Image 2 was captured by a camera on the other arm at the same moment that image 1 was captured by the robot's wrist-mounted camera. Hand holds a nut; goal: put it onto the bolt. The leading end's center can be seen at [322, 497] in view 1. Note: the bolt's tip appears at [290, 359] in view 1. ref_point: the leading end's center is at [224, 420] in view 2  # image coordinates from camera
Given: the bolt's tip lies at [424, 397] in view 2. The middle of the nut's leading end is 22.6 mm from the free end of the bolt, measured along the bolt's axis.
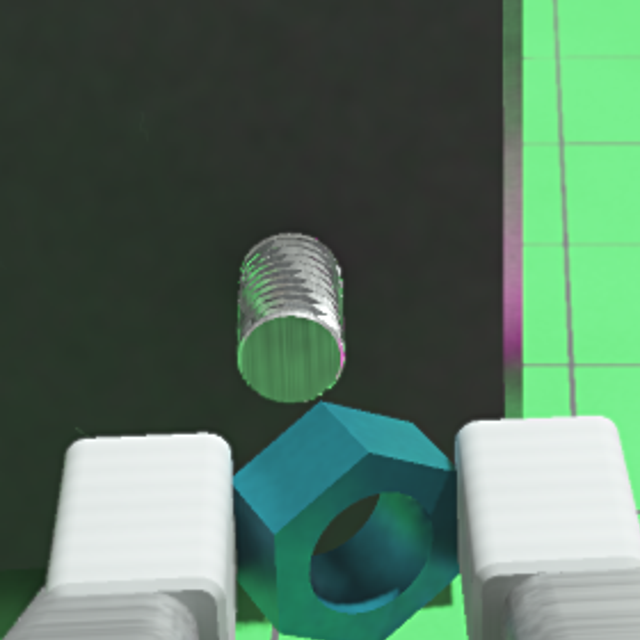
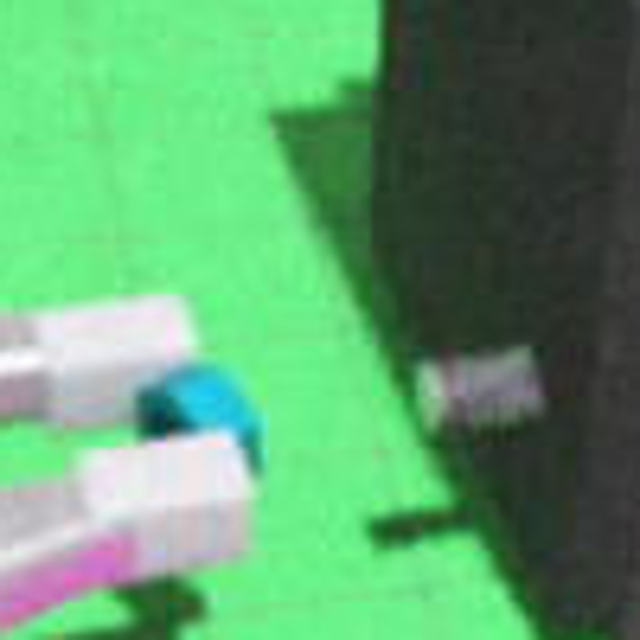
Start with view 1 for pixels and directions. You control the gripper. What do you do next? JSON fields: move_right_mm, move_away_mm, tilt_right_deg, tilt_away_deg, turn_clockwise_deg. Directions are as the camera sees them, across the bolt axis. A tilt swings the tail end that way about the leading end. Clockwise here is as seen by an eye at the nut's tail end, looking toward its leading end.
{"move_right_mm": -2.0, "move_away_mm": 3.1, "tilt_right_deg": -26, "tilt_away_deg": 0, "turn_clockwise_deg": 0}

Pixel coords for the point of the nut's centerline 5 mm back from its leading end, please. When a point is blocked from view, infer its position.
[358, 538]

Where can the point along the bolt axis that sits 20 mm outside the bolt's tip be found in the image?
[291, 516]

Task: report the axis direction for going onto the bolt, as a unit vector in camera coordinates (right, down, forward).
[-0.06, -0.46, 0.89]

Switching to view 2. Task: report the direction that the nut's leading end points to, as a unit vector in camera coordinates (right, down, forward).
[0.64, -0.36, 0.68]

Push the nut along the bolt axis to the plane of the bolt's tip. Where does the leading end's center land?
[431, 386]

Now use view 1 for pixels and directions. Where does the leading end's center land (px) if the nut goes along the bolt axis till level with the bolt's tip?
[317, 321]

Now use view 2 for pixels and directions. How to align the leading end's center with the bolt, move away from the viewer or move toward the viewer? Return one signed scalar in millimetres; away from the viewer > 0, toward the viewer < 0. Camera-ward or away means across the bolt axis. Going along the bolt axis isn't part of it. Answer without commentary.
3.6

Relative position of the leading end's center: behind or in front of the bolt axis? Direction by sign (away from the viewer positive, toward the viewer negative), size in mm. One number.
-3.6

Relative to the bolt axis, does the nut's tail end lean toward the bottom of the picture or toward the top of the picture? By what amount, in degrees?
17 degrees down

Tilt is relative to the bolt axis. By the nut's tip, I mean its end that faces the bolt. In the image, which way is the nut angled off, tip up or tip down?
Tip up
